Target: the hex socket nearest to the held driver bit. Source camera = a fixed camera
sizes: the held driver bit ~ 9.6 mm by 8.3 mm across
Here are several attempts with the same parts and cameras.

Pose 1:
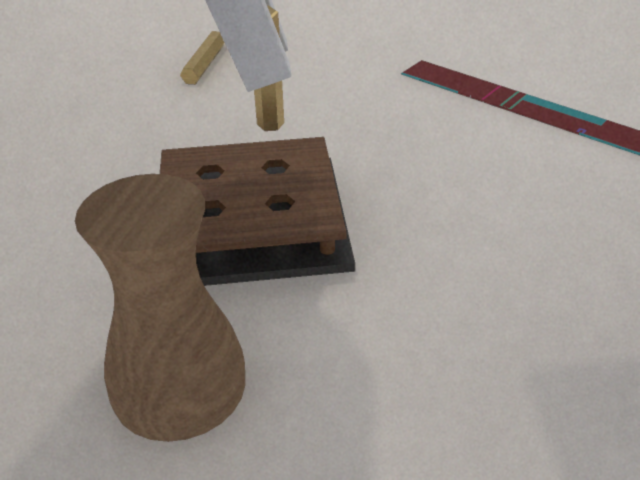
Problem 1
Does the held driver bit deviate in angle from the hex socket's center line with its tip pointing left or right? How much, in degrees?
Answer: 0°
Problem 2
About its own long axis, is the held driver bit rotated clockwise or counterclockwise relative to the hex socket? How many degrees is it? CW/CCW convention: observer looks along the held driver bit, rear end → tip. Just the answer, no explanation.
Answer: Clockwise, 1°
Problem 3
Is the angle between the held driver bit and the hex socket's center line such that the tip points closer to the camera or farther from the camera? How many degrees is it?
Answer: Farther, 4°
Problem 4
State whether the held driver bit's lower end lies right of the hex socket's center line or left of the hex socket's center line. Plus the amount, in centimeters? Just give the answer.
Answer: Left, 0.1 cm
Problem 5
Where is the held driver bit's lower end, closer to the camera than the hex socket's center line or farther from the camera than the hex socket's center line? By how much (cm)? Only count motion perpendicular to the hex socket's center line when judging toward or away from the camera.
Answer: Farther, 0.4 cm
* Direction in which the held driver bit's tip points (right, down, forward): [0.01, 0.73, 0.68]

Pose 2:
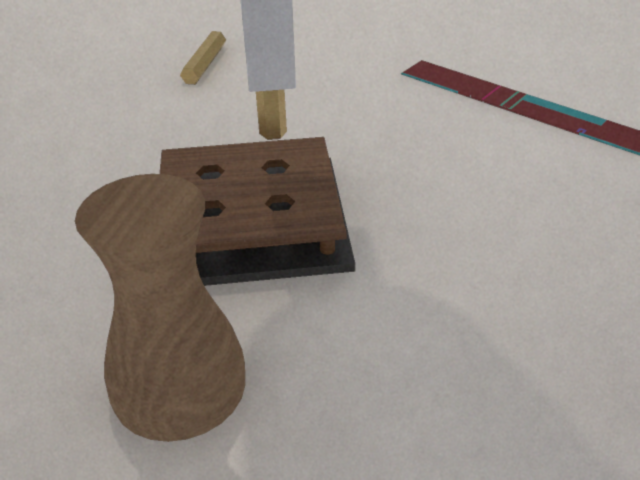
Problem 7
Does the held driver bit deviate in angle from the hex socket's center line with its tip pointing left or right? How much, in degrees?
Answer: 0°
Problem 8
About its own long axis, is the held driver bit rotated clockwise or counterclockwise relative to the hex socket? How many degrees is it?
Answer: 0°
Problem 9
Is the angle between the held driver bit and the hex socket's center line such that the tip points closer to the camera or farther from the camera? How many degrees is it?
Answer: 0°
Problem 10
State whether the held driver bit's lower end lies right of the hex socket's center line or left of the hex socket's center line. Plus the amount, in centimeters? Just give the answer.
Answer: 0.0 cm
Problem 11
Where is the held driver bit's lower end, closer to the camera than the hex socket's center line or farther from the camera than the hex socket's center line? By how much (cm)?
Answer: 0.0 cm
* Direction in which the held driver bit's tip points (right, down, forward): [0.02, 0.77, 0.63]

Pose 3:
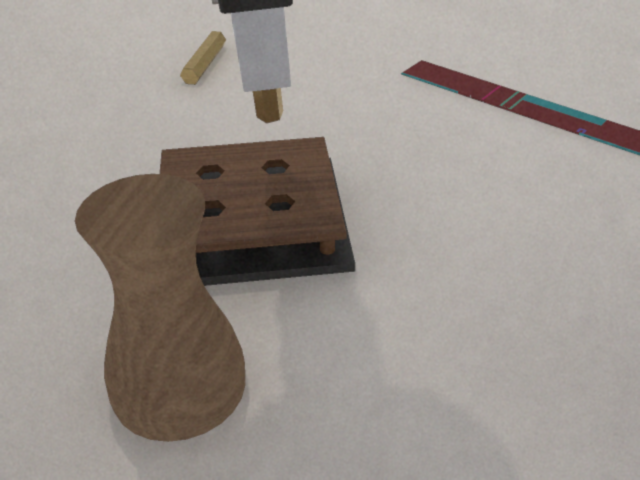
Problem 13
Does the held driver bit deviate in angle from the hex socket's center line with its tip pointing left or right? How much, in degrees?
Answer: Right, 2°
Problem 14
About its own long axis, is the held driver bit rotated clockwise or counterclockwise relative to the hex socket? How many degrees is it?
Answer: Counterclockwise, 11°
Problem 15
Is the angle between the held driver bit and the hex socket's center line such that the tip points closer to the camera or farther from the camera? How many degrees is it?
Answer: Farther, 14°
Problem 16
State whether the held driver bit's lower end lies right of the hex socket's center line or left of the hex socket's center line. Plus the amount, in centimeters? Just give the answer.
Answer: Left, 0.1 cm
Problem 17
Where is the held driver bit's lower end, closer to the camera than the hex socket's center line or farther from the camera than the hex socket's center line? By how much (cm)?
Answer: Farther, 0.4 cm
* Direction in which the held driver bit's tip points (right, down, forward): [0.04, 0.59, 0.80]
